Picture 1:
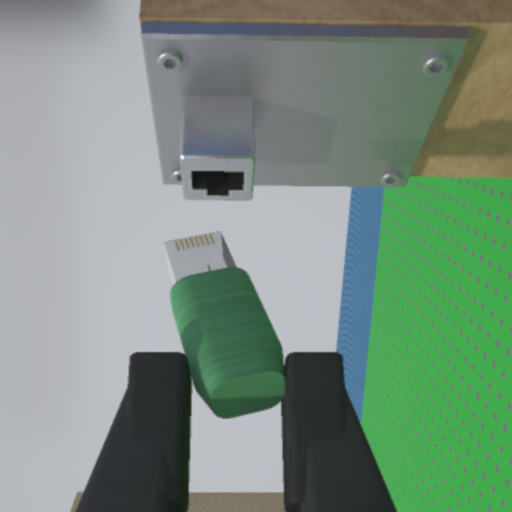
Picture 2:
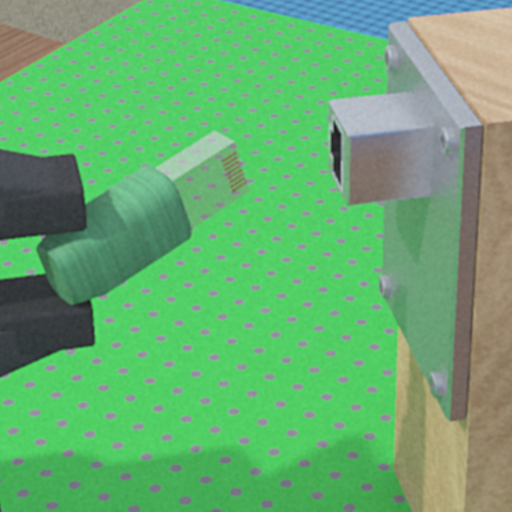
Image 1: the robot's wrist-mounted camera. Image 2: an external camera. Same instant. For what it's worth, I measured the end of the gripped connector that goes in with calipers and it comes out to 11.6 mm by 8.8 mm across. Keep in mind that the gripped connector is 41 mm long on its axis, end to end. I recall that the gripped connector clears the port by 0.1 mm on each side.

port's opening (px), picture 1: [217, 180]
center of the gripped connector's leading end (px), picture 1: [193, 249]
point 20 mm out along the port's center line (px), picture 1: [216, 257]
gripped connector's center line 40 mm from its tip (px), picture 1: [247, 391]
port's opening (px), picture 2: [337, 153]
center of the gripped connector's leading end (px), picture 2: [233, 160]
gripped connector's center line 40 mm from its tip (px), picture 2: [58, 272]
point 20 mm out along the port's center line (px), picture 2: [237, 164]
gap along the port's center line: 22.0 mm
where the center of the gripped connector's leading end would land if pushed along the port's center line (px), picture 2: [346, 147]
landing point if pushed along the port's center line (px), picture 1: [196, 161]

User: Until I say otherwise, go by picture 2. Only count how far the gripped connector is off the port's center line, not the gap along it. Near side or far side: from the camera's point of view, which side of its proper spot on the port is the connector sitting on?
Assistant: Near side

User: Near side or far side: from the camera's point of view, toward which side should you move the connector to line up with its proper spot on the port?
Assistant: Far side

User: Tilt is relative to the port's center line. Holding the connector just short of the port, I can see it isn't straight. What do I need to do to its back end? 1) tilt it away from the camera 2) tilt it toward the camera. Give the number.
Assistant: 1

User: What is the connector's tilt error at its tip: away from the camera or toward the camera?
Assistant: The tip is off by 15° away from the camera.

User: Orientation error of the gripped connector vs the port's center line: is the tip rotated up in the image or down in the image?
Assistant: up

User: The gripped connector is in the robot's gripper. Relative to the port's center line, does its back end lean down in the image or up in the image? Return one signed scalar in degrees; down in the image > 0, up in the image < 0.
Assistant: 24

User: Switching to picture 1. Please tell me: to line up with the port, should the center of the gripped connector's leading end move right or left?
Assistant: right

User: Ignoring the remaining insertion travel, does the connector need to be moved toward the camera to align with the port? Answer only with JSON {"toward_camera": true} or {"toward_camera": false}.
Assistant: {"toward_camera": false}

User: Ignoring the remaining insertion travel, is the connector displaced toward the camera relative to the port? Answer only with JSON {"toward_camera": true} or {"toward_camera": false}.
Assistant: {"toward_camera": true}
